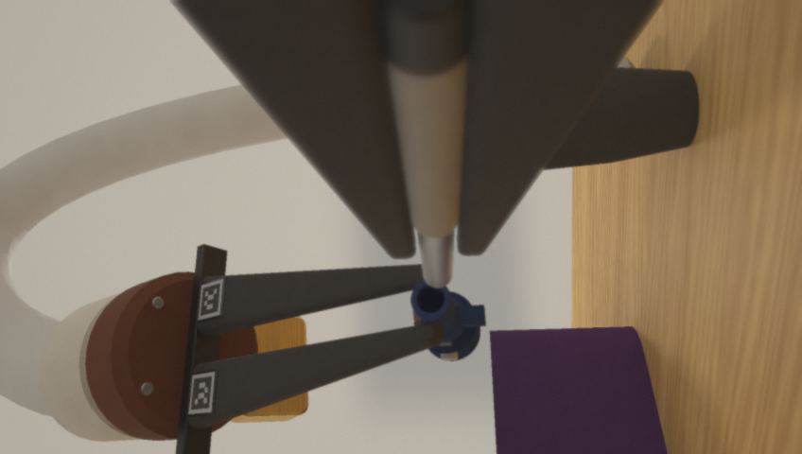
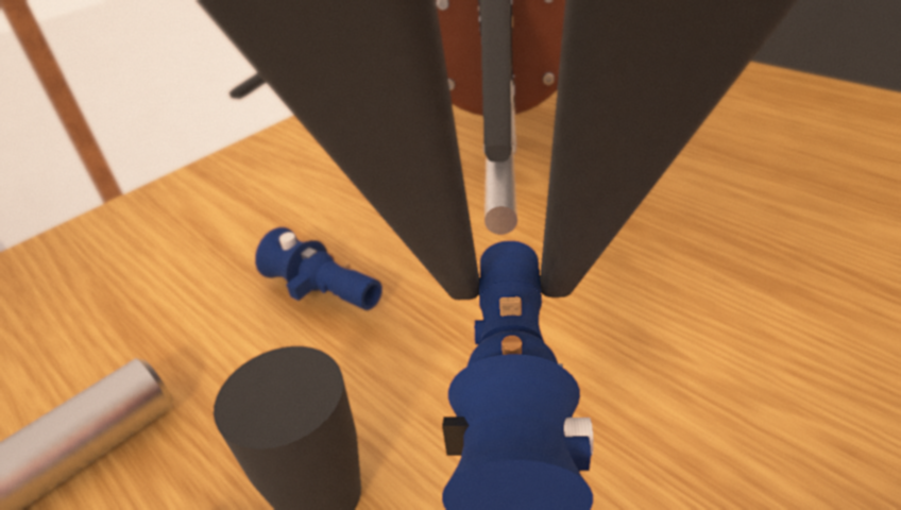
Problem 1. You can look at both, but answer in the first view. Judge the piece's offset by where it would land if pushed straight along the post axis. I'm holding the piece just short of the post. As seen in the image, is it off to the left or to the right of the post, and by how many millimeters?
To the left, 2.6 mm
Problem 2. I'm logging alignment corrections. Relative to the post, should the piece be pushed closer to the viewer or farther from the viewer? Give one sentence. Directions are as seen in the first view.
It should be pushed farther from the viewer.
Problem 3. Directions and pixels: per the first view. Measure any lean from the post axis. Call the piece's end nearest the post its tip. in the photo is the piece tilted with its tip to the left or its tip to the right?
left
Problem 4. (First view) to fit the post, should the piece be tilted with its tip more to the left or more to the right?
right
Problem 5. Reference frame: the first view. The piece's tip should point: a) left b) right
b
